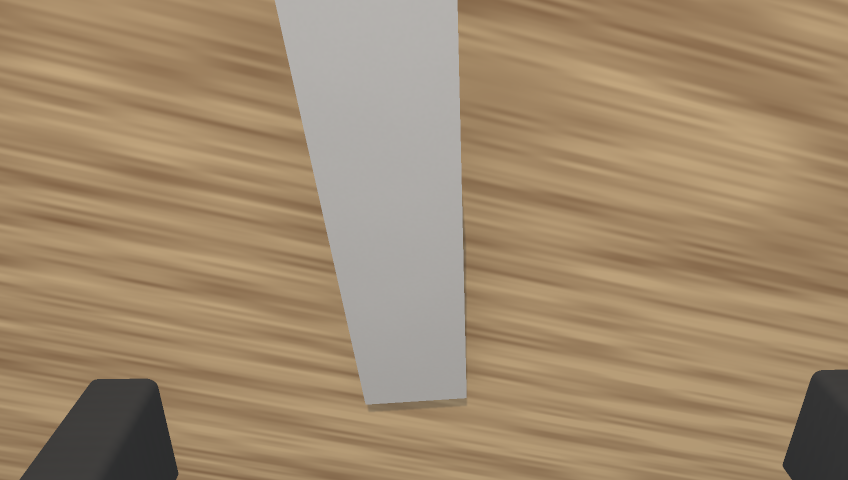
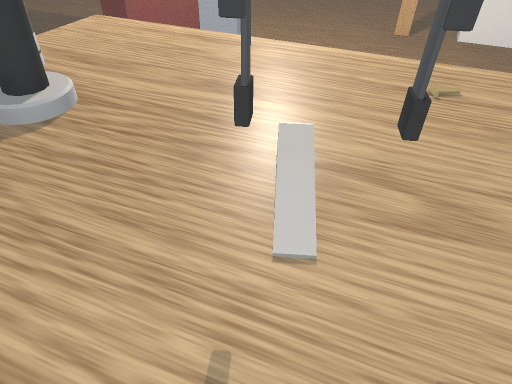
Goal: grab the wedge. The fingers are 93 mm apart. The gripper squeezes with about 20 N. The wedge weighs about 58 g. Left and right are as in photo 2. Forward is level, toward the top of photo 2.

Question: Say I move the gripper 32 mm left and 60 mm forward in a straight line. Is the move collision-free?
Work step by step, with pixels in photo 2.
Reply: Path of the gripper's tip: [323, 126] to [270, 86]
Height above the table: 69 mm to 69 mm
Nothing is in the way.
Answer: Yes.
